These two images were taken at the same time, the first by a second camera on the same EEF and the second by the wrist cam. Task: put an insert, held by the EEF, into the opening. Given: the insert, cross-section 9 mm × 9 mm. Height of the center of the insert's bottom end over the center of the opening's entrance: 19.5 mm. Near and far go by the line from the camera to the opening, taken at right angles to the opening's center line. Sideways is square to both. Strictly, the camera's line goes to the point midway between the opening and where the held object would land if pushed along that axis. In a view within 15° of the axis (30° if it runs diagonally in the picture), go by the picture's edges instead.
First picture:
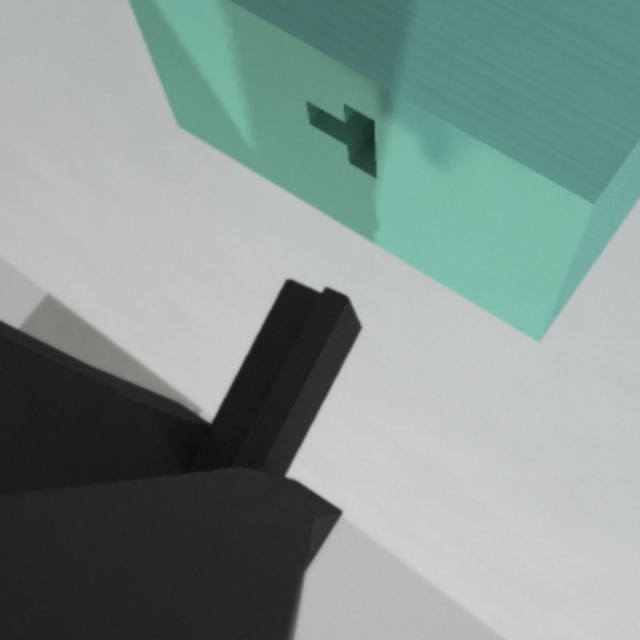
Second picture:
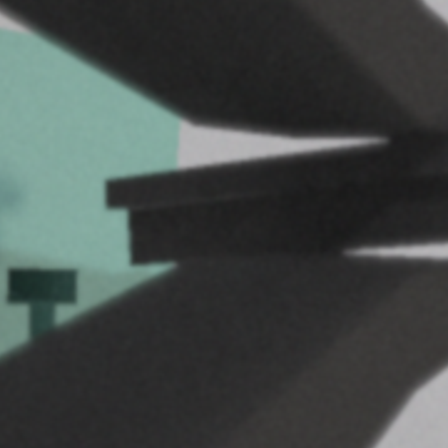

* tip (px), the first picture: [323, 296]
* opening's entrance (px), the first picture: [341, 131]
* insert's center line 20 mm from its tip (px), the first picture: [244, 448]
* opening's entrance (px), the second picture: [42, 311]
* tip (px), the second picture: [134, 223]
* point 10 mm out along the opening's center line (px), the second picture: [86, 320]
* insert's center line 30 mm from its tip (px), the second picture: [370, 199]
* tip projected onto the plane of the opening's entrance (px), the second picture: [42, 217]
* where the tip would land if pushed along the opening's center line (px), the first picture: [417, 173]

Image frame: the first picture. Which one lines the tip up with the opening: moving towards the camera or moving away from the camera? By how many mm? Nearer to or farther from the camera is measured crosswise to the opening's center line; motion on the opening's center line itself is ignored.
away, 5.2 mm

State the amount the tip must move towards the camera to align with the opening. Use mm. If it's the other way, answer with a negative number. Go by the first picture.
-5.2

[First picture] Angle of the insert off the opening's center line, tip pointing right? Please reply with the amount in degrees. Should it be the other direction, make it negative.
-10

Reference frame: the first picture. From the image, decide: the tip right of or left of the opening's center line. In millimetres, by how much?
right, 10.0 mm

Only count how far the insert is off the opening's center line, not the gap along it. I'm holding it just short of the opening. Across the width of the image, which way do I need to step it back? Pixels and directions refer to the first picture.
To the left.

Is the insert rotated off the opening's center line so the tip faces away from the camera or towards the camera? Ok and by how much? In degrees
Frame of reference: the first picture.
towards, 5°

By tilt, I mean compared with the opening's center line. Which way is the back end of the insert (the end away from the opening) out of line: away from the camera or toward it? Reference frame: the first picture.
Away from the camera

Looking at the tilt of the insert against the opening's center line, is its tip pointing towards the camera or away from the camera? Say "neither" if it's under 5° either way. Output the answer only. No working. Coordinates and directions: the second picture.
towards

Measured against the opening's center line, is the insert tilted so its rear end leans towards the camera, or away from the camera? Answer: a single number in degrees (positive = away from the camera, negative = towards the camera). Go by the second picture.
8
